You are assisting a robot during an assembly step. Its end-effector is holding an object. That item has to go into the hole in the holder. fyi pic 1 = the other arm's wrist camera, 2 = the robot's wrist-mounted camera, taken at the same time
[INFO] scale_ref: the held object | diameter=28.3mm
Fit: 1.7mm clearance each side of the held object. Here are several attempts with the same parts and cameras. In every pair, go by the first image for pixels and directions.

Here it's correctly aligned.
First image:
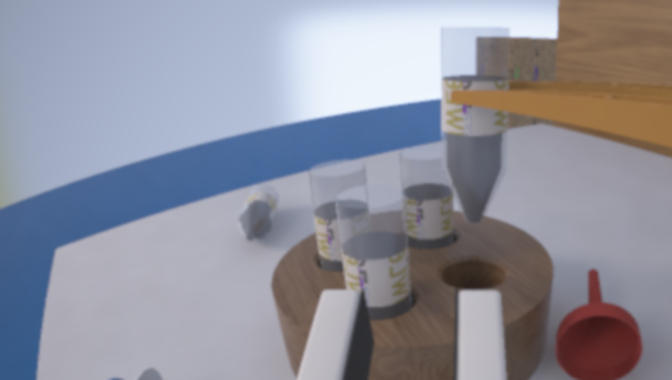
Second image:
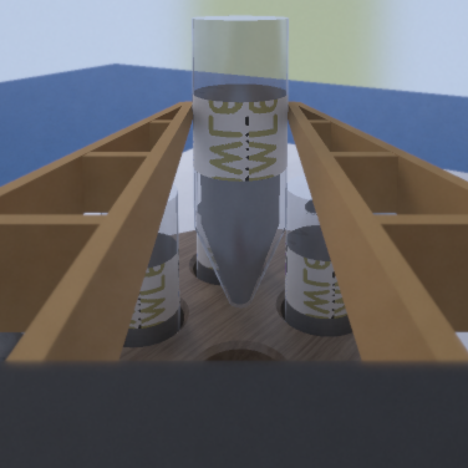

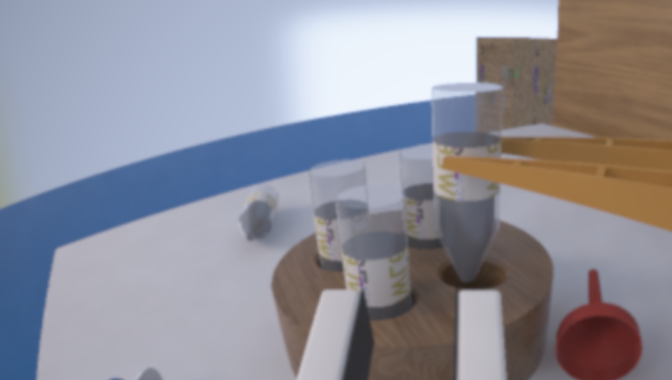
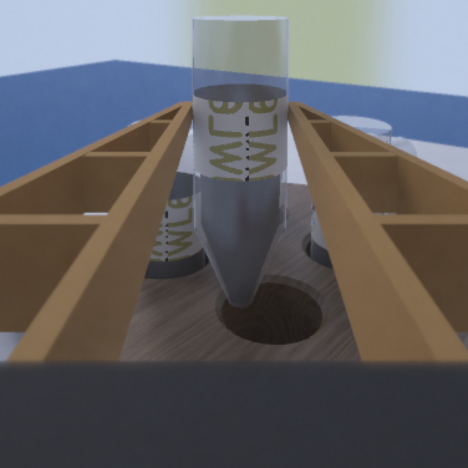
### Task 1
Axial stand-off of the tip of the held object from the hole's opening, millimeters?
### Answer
2 mm
